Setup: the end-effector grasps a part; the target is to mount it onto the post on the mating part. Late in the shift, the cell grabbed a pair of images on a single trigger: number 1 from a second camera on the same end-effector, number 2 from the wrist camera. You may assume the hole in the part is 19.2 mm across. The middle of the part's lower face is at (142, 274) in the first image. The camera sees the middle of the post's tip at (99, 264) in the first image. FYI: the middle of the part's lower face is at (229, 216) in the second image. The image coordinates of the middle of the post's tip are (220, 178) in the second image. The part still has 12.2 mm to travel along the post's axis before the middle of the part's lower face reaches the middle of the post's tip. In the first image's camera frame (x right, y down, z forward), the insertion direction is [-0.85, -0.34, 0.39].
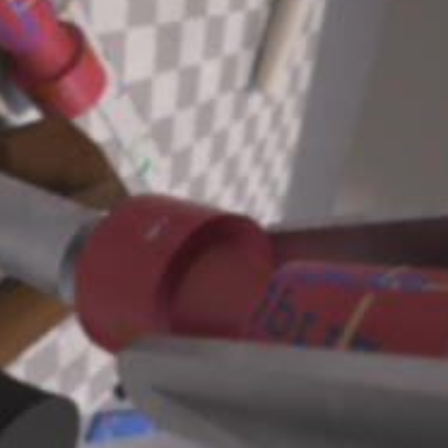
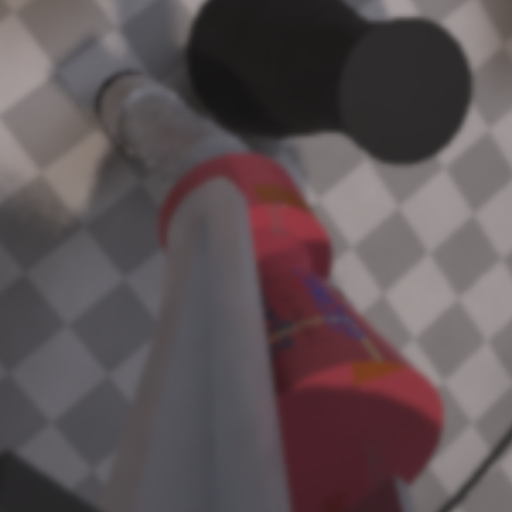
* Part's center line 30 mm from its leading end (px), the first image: (276, 329)
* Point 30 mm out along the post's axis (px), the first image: (232, 324)
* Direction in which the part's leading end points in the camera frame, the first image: [-0.72, -0.25, 0.65]
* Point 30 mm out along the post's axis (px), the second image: (269, 219)
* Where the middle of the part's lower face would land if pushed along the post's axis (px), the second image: (211, 199)
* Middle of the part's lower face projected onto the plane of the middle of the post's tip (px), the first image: (90, 251)

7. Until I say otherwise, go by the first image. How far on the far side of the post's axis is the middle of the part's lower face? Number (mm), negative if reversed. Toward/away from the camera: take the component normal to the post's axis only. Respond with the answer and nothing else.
-4.7

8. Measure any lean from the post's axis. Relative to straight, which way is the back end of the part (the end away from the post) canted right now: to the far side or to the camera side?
Camera side

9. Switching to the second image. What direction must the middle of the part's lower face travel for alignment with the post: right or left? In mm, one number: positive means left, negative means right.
-1.9

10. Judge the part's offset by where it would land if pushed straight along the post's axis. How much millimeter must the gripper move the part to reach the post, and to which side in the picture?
1.9 mm to the right

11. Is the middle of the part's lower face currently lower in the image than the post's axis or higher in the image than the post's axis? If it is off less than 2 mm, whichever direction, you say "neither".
Lower

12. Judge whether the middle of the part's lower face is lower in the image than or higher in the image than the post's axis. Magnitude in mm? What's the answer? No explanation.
Lower, 4.6 mm
